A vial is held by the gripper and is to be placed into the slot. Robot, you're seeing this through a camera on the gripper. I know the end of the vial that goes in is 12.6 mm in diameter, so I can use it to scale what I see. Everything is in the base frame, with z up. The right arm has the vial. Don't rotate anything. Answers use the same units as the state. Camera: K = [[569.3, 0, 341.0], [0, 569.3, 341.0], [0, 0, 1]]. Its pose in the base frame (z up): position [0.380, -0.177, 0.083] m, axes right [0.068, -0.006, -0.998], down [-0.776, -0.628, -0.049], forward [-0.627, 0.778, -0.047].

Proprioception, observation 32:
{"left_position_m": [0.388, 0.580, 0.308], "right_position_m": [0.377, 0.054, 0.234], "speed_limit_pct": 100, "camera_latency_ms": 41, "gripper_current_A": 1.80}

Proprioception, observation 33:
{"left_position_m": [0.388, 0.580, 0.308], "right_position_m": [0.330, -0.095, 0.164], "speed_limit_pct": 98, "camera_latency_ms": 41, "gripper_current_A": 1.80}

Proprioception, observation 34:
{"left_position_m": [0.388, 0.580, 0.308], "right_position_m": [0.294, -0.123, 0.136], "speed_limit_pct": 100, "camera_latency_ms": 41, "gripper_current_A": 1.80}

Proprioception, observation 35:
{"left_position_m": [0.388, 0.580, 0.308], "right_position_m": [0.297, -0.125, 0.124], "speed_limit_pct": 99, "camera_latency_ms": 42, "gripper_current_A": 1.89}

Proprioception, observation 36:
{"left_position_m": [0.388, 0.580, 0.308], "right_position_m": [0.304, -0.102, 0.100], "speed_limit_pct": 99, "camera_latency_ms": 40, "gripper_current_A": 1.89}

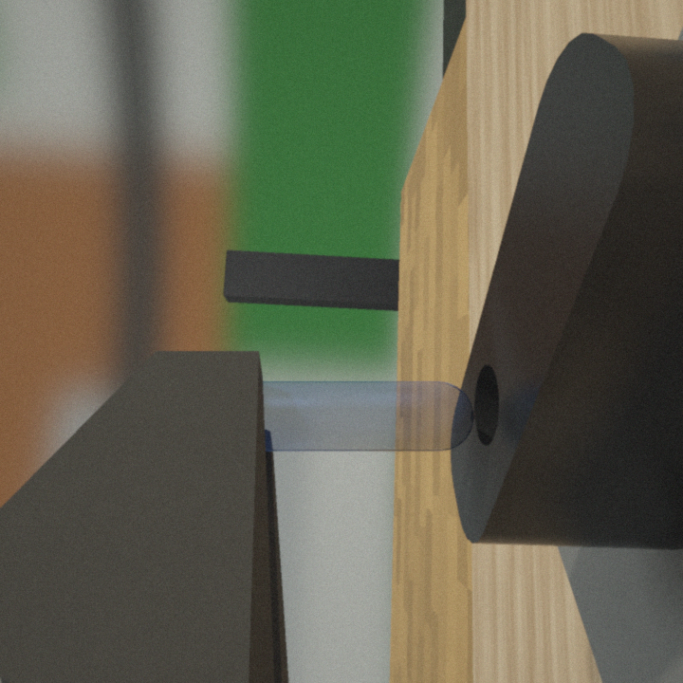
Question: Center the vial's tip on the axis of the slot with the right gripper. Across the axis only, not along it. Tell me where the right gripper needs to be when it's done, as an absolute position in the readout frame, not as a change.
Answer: [0.304, -0.099, 0.100]
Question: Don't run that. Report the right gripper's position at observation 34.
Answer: [0.294, -0.123, 0.136]
